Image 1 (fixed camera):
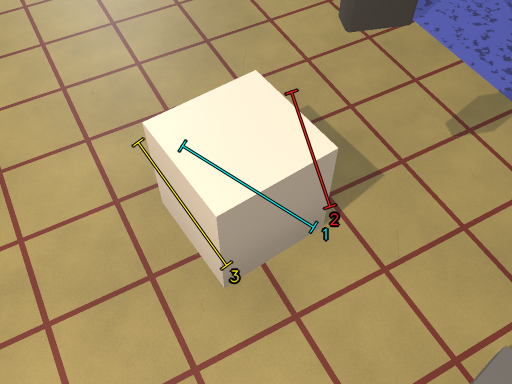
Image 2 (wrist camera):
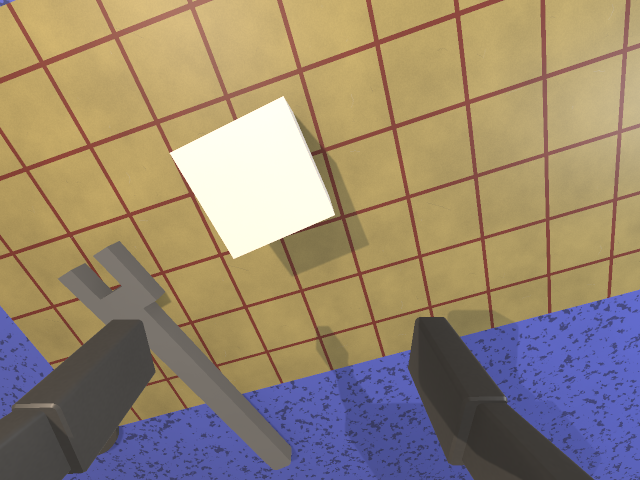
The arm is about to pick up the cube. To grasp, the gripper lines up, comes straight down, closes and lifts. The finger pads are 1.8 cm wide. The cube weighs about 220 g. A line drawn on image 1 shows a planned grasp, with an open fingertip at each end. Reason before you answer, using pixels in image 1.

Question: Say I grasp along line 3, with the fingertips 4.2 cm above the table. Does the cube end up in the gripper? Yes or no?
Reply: Open fingertips: [138, 142] and [226, 265]
Way in: clear.
The fingers overlap it by 2.1 cm from their tips.
Width at the pads: 6.2 cm
Once gripped, the pads press on it head-on.
Weight: about 220 g
Center of mass: [240, 178], 3.0 cm horizontally from the middle of where it's gripped
The pads can hold that.
Answer: Yes
